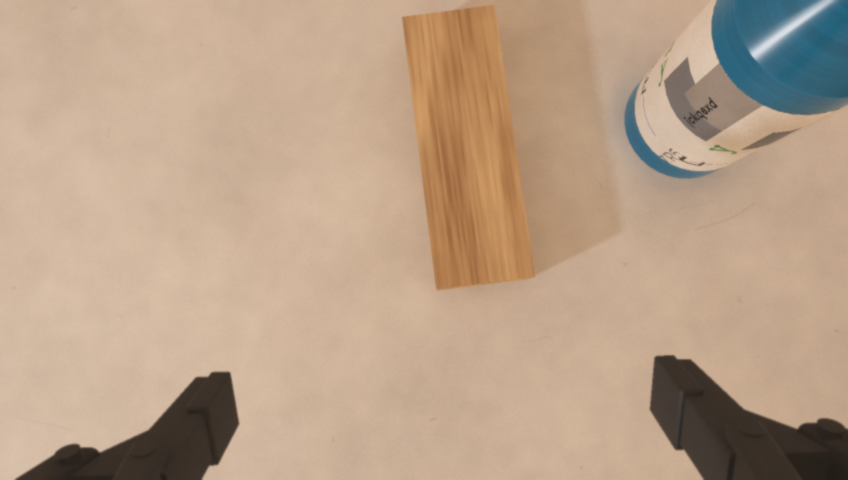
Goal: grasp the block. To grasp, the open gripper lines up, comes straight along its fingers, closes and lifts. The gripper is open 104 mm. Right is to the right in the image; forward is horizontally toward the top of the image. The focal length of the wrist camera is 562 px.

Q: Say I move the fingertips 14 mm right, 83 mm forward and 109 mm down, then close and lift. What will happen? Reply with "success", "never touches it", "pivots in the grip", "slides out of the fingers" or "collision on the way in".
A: success

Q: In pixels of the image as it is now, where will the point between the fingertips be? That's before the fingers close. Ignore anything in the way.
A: [471, 172]

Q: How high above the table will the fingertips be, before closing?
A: 11 mm

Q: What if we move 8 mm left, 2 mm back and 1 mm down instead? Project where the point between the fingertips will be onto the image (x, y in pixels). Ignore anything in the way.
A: [411, 396]

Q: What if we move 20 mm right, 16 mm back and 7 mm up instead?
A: [528, 464]

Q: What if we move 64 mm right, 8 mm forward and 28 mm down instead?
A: [655, 352]

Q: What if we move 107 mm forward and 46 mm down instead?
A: [439, 63]
